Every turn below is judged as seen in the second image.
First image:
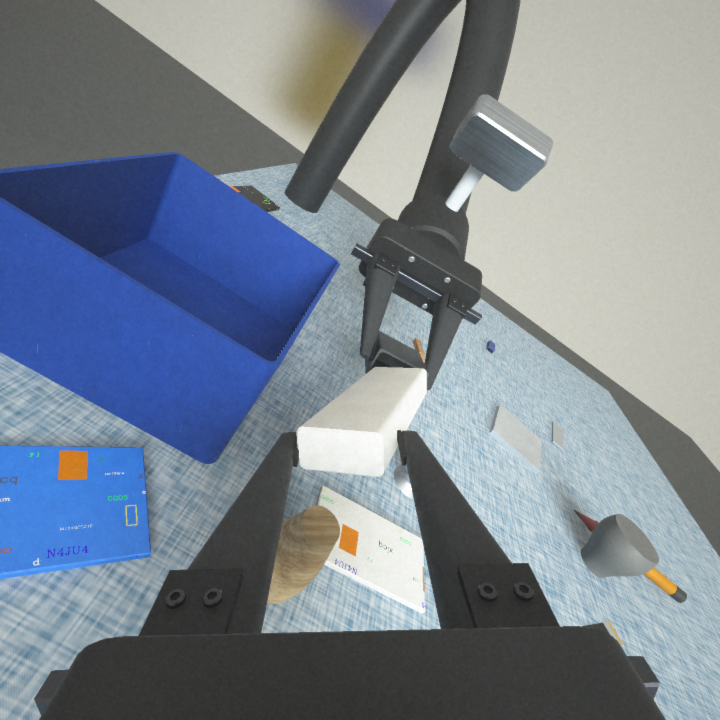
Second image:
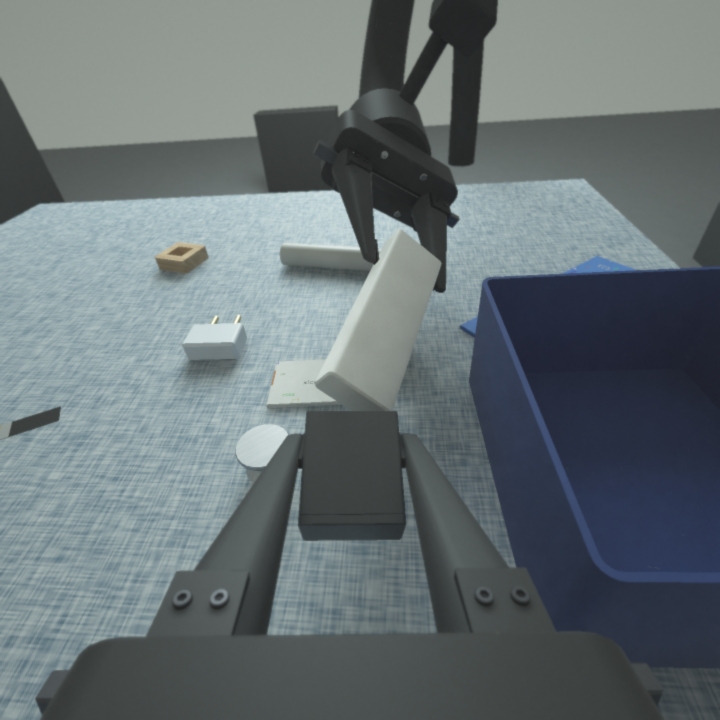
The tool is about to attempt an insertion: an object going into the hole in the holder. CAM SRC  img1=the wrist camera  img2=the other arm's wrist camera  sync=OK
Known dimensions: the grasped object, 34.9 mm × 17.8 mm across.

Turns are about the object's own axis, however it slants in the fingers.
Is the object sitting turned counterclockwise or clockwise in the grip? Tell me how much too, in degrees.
2° clockwise
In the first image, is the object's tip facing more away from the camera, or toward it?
Away
